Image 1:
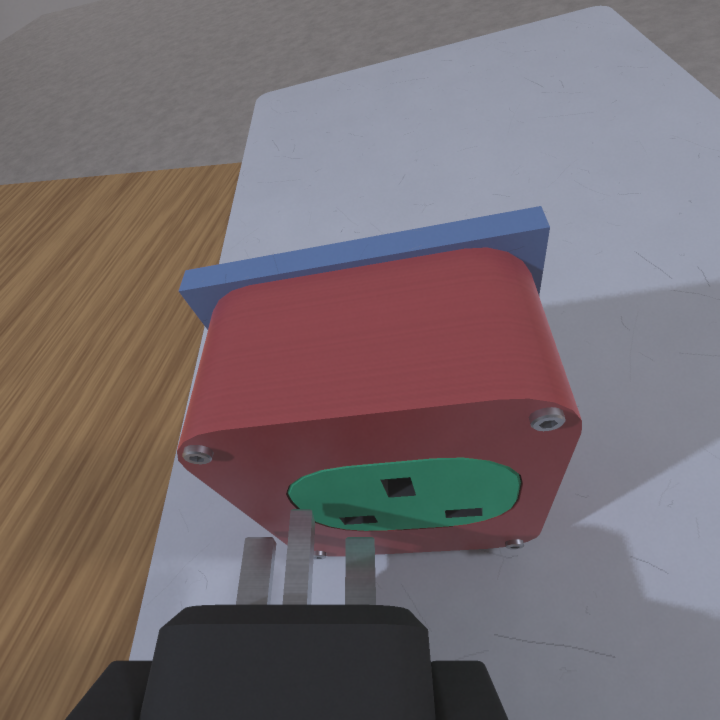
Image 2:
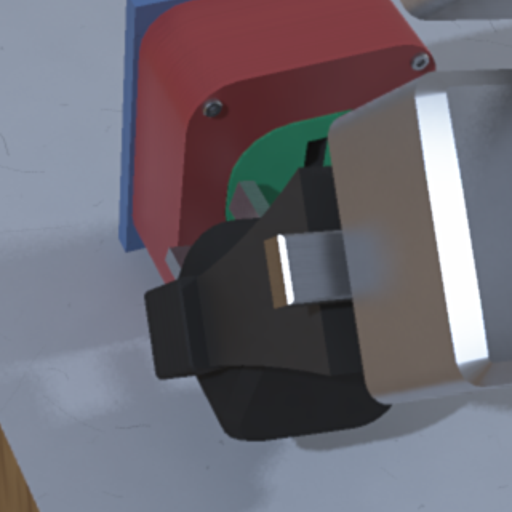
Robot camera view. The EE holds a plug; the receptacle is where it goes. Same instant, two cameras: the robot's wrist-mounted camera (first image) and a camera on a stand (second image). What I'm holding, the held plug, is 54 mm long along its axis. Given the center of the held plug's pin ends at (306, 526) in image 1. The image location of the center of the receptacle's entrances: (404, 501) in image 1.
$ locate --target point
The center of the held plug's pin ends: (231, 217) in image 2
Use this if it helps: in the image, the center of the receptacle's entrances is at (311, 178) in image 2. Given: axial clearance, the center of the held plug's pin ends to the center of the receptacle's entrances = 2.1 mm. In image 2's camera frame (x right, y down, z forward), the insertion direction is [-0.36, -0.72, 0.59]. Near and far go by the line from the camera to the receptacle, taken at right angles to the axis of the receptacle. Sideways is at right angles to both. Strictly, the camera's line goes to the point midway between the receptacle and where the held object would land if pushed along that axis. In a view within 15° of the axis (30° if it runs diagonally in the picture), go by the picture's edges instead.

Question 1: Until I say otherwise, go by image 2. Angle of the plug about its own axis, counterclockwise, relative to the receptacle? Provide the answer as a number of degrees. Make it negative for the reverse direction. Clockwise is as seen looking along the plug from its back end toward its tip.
-13

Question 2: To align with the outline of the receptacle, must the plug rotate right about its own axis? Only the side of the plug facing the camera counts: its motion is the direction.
no

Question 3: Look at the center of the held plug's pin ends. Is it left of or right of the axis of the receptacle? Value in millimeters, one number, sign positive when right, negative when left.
-20.5
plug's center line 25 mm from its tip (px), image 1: (297, 675)
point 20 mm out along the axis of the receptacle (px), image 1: (412, 621)
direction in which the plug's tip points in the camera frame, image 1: [0.00, -0.80, 0.59]
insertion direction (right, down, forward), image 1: [0.00, -0.80, 0.59]
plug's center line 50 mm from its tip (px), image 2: (322, 374)
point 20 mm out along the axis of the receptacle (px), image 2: (348, 236)
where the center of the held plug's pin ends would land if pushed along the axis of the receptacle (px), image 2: (228, 211)
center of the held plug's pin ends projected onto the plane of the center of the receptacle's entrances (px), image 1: (307, 515)

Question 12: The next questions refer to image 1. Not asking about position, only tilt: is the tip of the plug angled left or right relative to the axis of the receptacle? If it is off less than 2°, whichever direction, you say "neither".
neither
